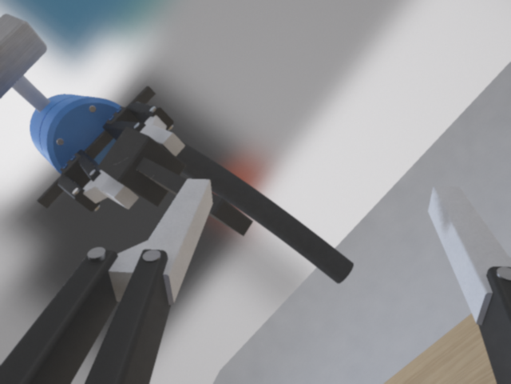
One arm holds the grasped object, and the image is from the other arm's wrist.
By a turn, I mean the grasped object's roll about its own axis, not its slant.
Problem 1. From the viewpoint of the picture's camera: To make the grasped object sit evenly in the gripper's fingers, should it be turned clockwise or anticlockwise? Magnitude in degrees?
clockwise, 8°
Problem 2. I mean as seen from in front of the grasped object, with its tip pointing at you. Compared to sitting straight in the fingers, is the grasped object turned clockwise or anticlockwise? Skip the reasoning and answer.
anticlockwise
